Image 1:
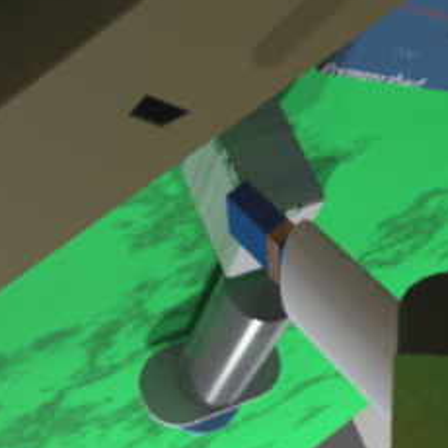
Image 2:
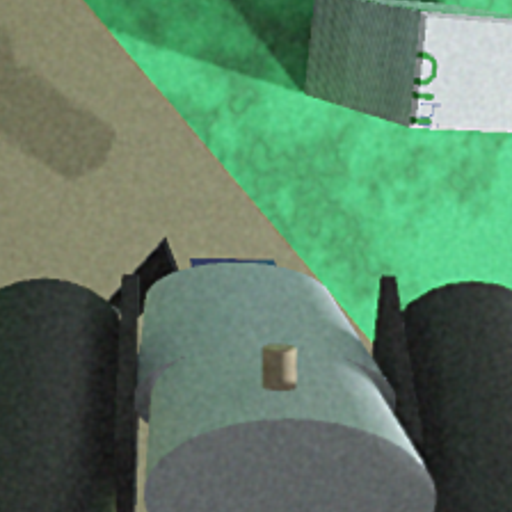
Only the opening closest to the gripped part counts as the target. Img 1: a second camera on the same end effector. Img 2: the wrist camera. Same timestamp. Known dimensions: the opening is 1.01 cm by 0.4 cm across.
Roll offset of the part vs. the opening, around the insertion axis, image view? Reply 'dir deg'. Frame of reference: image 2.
cw 43
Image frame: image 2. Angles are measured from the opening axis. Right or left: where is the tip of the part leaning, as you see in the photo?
right
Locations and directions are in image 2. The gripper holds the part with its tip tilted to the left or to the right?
The tip is tilted to the right.
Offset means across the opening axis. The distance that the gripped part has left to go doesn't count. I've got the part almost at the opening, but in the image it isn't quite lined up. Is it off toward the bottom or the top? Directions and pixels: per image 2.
top
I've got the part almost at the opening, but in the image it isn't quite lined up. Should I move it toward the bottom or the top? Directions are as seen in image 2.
bottom
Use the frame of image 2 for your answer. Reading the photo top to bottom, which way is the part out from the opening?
Toward the top
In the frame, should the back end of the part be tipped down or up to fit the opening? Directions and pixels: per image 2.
down
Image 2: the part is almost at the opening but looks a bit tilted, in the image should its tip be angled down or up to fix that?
its tip should be angled up.
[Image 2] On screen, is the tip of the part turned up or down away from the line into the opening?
down
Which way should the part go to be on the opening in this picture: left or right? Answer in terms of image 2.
left
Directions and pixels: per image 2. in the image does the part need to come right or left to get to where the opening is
left
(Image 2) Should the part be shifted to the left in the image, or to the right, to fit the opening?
It should be shifted to the left.
